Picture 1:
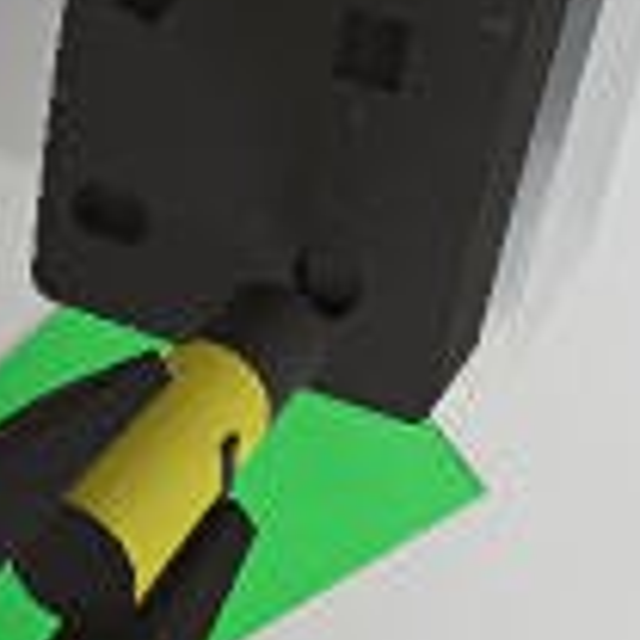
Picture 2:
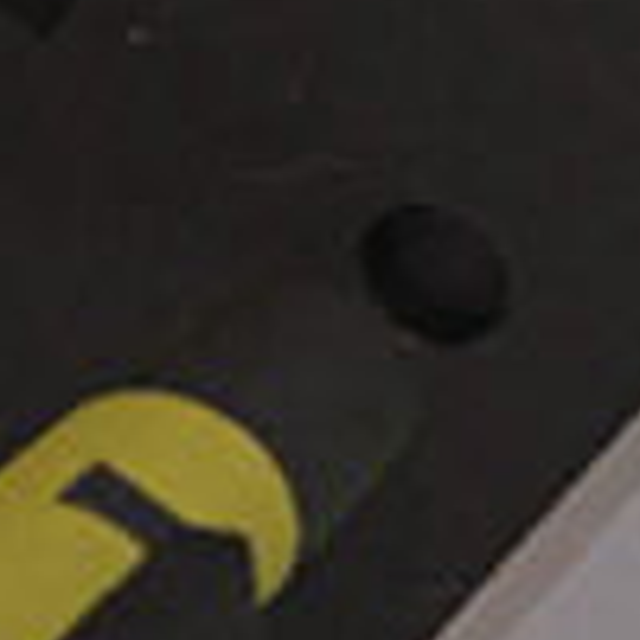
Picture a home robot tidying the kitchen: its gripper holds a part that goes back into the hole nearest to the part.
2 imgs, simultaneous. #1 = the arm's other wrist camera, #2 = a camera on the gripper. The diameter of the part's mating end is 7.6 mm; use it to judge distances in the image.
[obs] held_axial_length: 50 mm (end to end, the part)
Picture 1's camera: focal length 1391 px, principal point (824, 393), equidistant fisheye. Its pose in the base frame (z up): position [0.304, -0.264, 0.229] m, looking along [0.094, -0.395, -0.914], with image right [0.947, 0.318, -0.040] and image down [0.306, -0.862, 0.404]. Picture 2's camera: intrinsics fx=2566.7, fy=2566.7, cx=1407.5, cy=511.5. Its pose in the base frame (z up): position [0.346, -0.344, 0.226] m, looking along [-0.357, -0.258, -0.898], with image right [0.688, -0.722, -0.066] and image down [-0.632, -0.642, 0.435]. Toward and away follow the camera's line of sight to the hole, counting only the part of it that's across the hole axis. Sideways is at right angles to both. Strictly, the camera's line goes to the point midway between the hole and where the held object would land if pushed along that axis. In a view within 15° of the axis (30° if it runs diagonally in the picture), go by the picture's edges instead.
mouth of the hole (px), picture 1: (322, 284)
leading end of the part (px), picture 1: (287, 315)
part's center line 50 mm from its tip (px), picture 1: (70, 564)
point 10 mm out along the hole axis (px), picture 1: (290, 314)
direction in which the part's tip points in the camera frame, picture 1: [0.03, -0.44, 0.90]
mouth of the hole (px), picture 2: (430, 280)
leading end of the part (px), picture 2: (340, 345)
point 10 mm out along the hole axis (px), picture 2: (358, 343)
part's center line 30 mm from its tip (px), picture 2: (75, 598)
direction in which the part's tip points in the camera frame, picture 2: [0.03, -0.44, 0.90]
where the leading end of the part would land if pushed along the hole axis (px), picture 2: (425, 272)
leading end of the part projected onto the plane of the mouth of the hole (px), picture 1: (325, 280)
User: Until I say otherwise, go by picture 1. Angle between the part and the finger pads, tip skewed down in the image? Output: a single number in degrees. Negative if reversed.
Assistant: 0.0
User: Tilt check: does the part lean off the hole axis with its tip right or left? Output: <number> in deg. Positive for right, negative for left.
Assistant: -0.8
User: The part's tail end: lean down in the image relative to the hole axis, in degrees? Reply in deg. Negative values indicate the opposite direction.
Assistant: 2.2
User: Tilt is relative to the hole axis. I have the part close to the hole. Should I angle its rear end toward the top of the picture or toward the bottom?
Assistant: Top
